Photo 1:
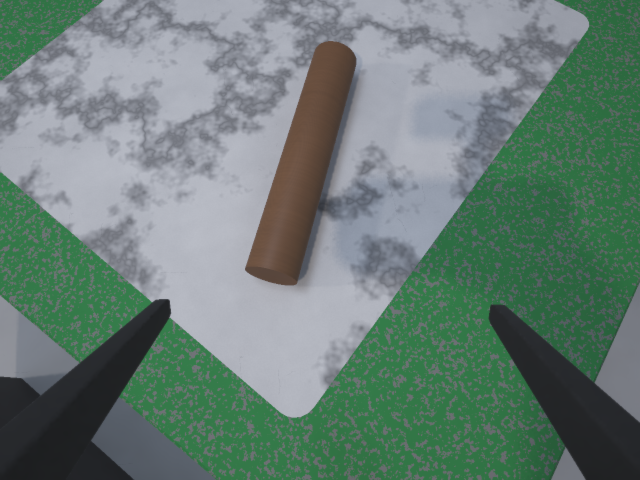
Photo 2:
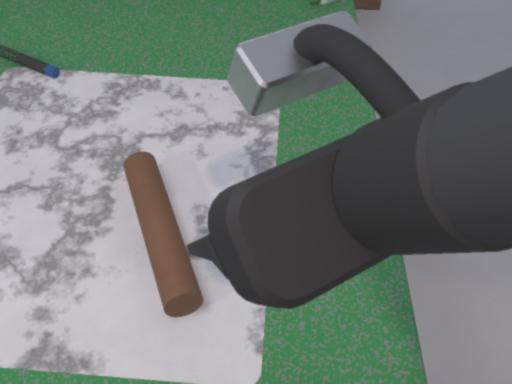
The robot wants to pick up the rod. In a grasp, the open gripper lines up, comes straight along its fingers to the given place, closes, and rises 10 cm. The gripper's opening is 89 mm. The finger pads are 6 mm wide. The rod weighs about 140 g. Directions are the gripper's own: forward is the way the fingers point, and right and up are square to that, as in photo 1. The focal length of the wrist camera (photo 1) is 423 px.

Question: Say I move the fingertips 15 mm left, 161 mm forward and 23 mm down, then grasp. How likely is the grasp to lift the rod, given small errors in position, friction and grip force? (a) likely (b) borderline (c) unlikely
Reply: a

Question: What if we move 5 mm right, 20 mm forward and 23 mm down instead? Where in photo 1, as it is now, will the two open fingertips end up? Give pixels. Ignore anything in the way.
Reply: (214, 339) and (475, 344)

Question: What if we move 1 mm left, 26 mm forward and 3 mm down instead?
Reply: (195, 278) and (456, 282)
